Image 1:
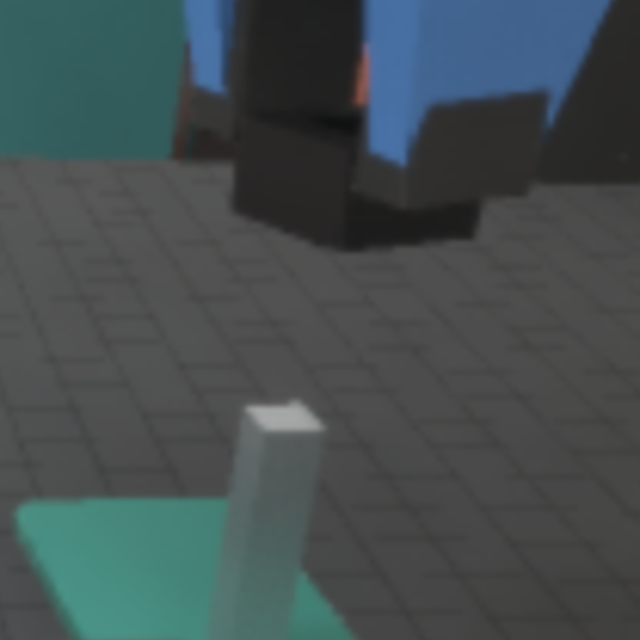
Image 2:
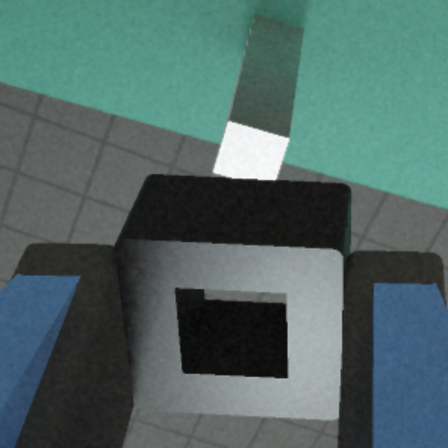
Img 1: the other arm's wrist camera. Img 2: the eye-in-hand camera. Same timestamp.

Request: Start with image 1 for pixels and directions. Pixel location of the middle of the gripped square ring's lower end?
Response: (350, 224)
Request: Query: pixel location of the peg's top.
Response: (284, 417)
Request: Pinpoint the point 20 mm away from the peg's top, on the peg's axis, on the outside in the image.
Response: (312, 256)
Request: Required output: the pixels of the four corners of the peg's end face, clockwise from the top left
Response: (243, 405), (302, 404), (326, 429), (265, 430)
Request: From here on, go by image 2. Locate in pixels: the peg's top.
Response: (250, 155)
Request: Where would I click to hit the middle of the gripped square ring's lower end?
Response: (251, 262)
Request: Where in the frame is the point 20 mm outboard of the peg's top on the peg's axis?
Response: (231, 254)
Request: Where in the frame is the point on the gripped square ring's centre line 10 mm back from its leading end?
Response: (235, 326)
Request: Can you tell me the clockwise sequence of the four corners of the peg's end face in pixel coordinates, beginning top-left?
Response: (228, 121), (289, 138), (272, 188), (213, 172)
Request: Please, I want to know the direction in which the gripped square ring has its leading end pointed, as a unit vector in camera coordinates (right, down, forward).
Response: [0.04, -0.52, 0.86]
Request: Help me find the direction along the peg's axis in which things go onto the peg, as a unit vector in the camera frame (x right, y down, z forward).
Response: [-0.01, -0.53, 0.85]
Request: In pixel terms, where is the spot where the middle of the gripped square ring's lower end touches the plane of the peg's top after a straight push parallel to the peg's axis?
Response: (272, 139)
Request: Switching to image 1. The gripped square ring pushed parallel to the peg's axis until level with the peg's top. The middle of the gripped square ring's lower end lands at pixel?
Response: (313, 422)
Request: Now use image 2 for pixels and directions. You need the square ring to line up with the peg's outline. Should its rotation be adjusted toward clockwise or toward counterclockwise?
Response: It should be adjusted toward clockwise.
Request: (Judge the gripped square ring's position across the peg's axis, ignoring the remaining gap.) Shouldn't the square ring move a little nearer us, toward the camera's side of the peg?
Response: No
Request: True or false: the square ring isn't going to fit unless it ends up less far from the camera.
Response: False
